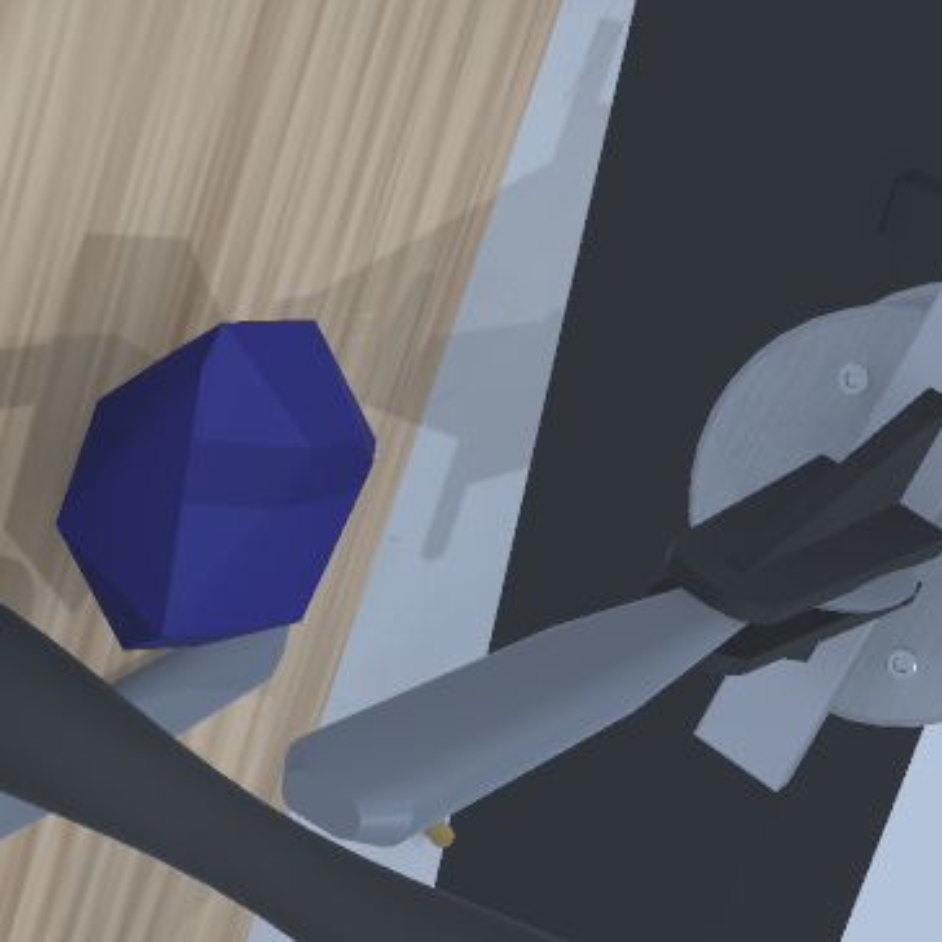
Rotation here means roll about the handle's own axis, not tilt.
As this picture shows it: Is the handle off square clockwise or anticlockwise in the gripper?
Anticlockwise
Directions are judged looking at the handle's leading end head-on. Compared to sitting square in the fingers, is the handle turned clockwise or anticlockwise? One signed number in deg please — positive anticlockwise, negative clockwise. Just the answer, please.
+7
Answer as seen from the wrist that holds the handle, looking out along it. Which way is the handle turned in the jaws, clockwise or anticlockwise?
Clockwise
